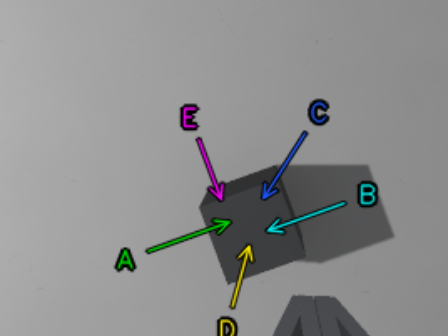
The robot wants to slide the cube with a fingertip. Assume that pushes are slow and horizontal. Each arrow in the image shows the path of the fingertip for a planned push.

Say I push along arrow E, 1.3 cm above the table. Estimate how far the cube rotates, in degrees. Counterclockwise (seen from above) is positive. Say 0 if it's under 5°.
8

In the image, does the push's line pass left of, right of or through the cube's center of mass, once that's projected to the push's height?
Left of it

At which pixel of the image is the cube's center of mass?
(253, 220)

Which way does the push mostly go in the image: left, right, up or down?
down
